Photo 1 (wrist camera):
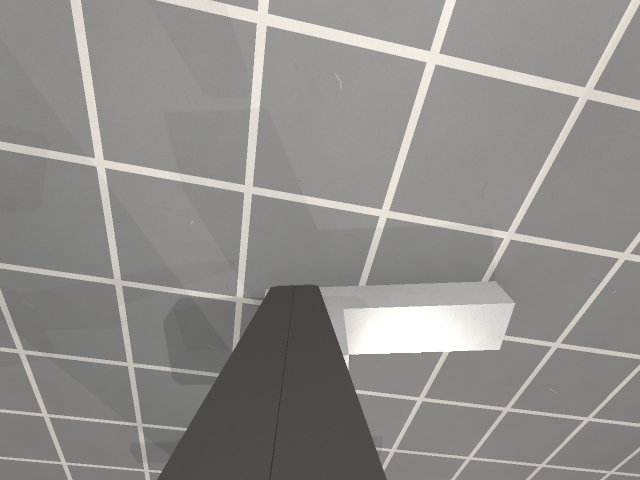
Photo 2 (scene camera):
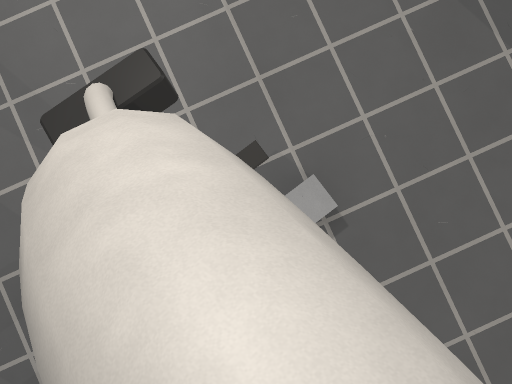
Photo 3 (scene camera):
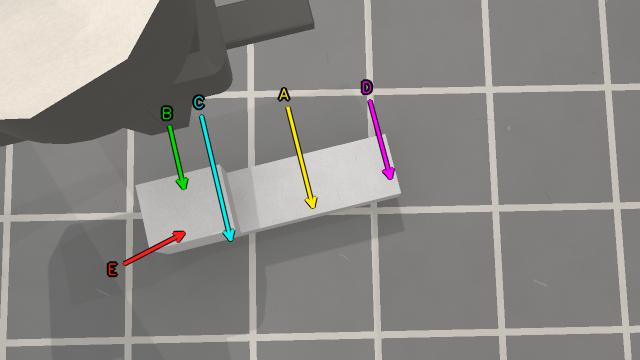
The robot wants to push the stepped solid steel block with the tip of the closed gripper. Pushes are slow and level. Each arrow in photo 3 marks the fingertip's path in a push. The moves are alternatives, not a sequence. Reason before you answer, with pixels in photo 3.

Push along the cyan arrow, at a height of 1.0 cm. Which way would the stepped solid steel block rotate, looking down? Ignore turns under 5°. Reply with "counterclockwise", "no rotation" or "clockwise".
Center of mass: (248, 199)
Path: (201, 116) to (230, 239)
Looking along the push, its line passes 1.2 cm right of the center of mass.
Pushing on the right turns it counterclockwise.
Answer: counterclockwise

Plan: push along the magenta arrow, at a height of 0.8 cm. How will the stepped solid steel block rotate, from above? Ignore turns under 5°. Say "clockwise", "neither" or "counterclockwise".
Center of mass: (248, 199)
Path: (369, 101) to (390, 177)
Looking along the push, its line passes 6.3 cm left of the center of mass.
Pushing on the left turns it clockwise.
Answer: clockwise

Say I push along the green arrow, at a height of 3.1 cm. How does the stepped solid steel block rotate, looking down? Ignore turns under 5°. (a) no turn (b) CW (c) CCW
Center of mass: (248, 199)
Path: (169, 126) to (183, 187)
Looking along the push, its line passes 2.4 cm right of the center of mass.
Pushing on the right turns it counterclockwise.
Answer: c
